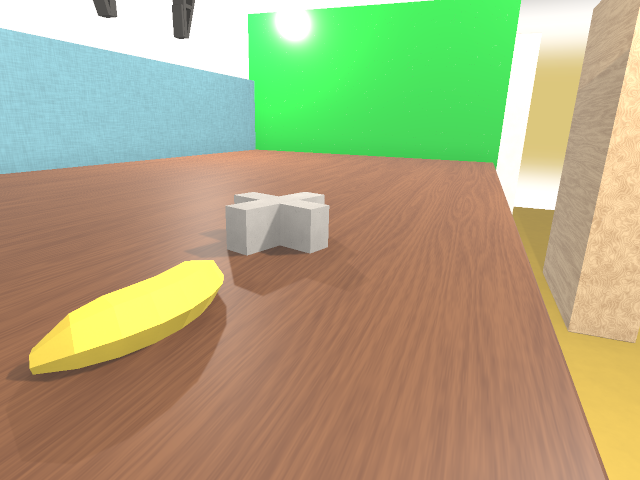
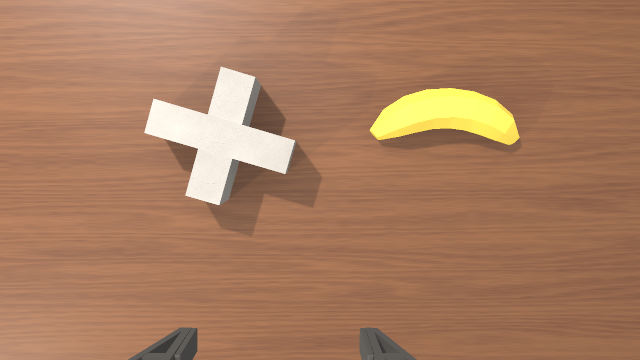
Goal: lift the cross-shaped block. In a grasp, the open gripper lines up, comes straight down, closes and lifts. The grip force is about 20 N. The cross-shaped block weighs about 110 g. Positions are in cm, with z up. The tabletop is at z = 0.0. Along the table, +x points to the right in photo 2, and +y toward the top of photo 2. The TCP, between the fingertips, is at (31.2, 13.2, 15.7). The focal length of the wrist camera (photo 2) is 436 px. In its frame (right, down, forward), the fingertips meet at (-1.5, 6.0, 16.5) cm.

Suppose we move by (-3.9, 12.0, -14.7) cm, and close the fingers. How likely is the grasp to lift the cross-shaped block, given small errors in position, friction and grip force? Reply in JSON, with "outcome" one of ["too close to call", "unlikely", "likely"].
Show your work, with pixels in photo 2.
Open fingertips: (191, 79) and (279, 80)
Their height above the table: 1.0 cm
Way in: clear.
The fingers overlap it by 2.5 cm from their tips.
Width at the pads: 2.3 cm
Once gripped, the pads press on it about 5° from head-on.
Weight: about 110 g
Center of mass: (225, 137), 4.1 cm horizontally from the middle of where it's gripped
The pads can hold that.
Answer: {"outcome": "likely"}

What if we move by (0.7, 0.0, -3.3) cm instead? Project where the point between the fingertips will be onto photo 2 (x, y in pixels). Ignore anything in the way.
(298, 307)

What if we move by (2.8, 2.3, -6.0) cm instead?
(340, 244)

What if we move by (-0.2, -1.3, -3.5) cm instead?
(279, 334)

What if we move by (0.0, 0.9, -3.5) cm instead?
(283, 287)

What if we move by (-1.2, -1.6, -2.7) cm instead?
(256, 349)

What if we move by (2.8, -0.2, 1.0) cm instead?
(355, 354)

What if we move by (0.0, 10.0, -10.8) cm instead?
(289, 103)
